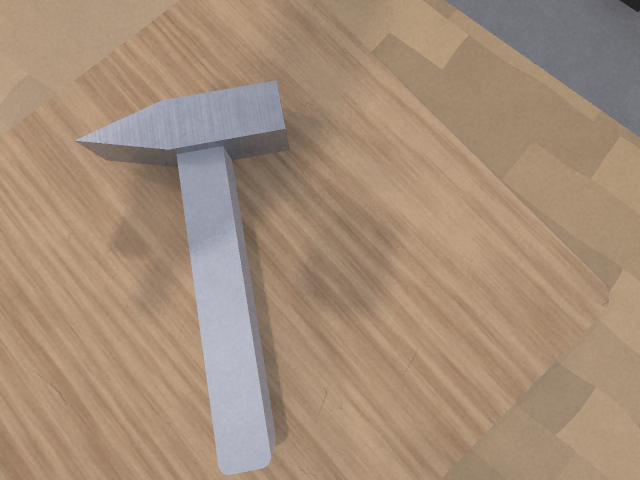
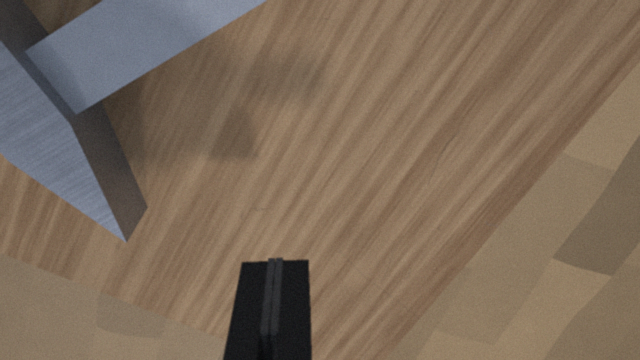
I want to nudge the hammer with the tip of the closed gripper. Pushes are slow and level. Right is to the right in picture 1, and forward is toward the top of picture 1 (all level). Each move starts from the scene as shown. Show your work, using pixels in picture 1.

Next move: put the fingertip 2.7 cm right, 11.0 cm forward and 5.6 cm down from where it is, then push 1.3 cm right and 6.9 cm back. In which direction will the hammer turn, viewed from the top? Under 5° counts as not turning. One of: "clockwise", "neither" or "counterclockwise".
Center of mass: (208, 145)
Path: (139, 62) to (155, 184)
Looking along the push, its line passes 2.9 cm right of the center of mass.
Pushing on the right turns it counterclockwise.
Answer: counterclockwise

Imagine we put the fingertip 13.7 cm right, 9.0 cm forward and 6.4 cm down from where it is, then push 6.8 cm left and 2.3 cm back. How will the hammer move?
Center of mass: (208, 145)
Path: (343, 104) to (218, 144)
The line of the push goes through the center of mass.
That leaves almost no lever to turn it.
Answer: It slides along with almost no turn.
